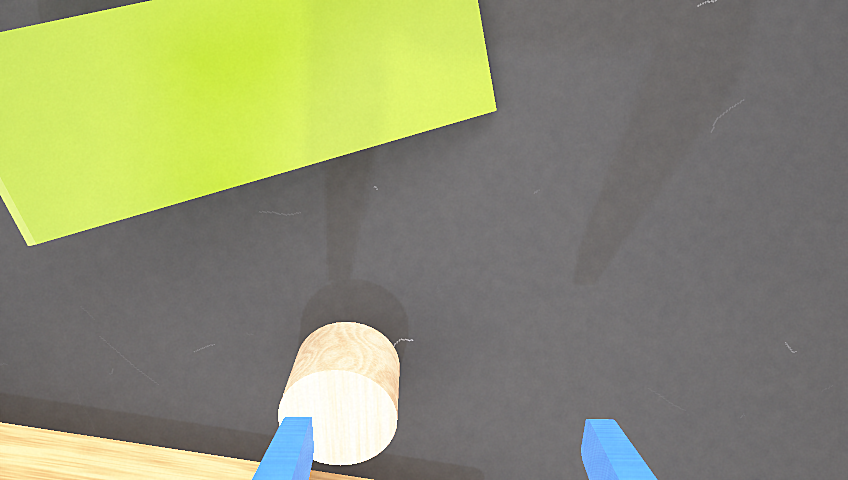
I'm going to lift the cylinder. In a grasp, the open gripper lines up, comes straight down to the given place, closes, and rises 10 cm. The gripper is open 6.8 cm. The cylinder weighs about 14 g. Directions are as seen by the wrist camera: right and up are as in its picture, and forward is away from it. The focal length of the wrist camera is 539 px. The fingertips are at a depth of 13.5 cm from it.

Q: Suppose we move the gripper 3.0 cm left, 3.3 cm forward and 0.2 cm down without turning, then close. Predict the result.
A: It's held firmly, and lifts cleanly.
